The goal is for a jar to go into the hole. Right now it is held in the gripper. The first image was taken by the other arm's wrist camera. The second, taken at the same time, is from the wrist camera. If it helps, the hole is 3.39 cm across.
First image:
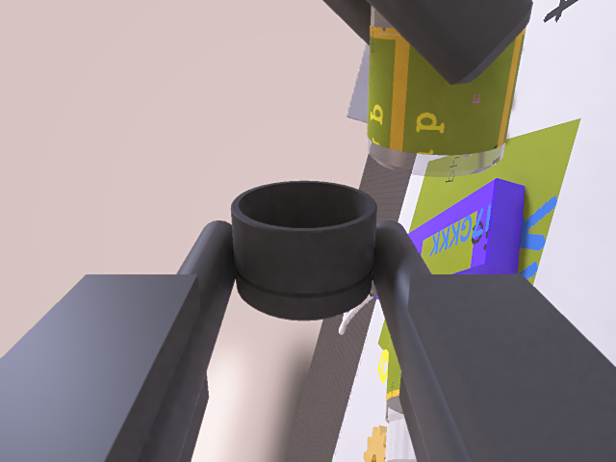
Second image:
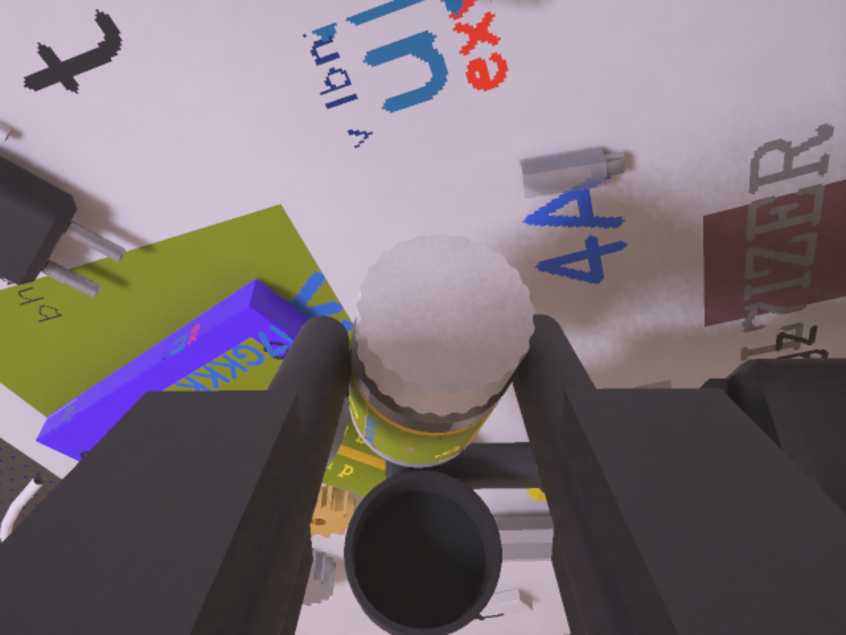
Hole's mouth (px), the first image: [304, 202]
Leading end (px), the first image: [431, 156]
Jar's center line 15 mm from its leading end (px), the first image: [438, 95]
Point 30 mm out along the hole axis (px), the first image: [304, 80]
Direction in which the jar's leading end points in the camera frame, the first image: [0.04, 0.89, 0.46]
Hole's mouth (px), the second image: [423, 548]
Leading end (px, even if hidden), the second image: [415, 402]
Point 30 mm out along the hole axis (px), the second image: [431, 525]
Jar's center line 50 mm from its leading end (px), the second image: [446, 308]
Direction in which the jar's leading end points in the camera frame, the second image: [-0.11, 0.45, 0.88]
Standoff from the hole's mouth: 0.012 m
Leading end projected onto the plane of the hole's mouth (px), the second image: [414, 418]
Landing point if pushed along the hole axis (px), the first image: [426, 199]
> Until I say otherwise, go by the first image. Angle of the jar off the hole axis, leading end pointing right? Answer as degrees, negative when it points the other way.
+1
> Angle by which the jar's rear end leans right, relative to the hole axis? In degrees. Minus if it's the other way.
-1
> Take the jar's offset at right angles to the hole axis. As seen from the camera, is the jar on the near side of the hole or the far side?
far
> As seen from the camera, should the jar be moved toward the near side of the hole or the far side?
near
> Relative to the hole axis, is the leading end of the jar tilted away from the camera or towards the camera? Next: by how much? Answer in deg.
Away, 4°
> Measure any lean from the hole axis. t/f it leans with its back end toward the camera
true
